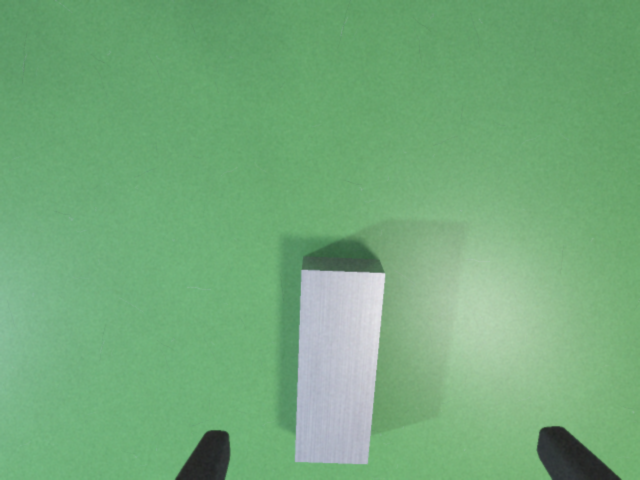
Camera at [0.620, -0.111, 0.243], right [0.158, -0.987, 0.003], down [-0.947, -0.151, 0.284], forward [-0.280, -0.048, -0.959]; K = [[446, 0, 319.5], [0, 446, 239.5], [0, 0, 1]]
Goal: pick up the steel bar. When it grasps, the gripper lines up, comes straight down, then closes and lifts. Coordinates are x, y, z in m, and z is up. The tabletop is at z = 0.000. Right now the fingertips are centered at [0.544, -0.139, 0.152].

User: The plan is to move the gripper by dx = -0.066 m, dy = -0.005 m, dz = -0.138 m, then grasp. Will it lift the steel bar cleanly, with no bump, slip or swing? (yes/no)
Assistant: yes

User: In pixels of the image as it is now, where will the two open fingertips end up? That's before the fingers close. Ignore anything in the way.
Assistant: [272, 367] and [402, 365]

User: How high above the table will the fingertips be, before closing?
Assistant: 0.014 m
